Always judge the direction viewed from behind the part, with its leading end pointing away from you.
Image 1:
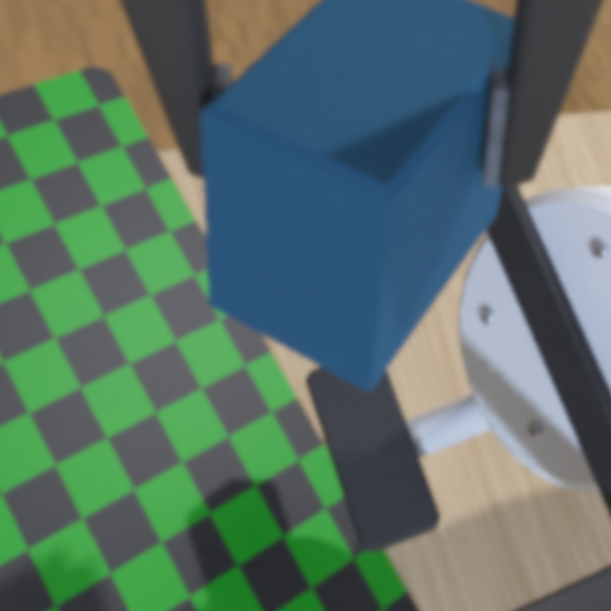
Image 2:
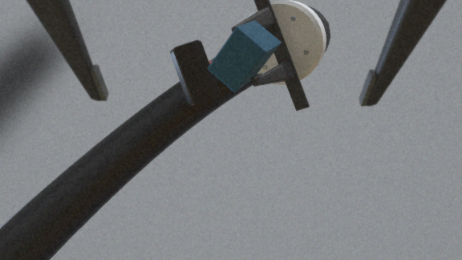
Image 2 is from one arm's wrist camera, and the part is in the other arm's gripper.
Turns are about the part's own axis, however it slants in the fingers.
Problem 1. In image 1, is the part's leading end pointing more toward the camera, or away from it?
Away

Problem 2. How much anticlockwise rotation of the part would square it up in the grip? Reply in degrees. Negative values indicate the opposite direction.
29.5
